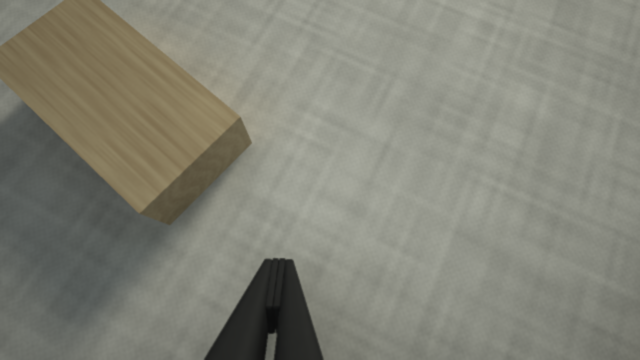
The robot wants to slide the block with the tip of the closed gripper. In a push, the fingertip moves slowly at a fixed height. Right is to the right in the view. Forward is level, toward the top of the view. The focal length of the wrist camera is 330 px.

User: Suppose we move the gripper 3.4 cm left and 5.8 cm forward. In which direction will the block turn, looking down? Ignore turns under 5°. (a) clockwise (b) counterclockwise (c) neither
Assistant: b

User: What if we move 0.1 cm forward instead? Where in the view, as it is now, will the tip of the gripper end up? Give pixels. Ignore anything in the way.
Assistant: [280, 268]
